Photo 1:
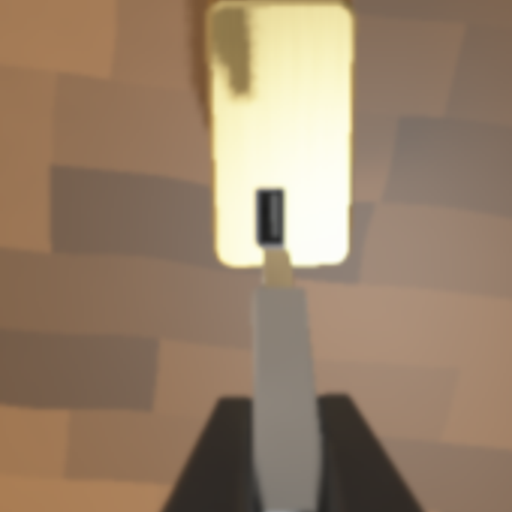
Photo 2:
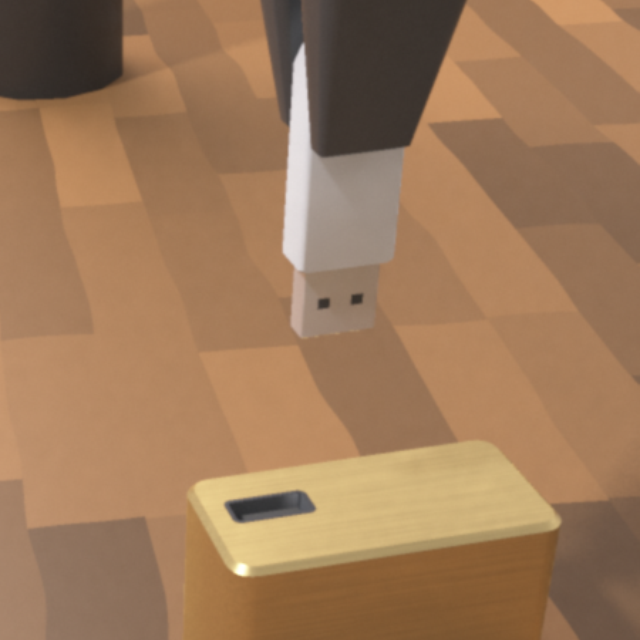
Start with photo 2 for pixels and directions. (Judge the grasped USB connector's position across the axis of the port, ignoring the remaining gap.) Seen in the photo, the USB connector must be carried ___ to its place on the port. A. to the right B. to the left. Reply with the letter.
B

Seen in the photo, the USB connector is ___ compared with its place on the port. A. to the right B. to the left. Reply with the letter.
A

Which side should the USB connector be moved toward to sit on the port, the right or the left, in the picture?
left

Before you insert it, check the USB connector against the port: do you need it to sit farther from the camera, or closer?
Closer

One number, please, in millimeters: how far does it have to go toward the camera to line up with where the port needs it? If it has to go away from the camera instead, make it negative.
+3.0 mm
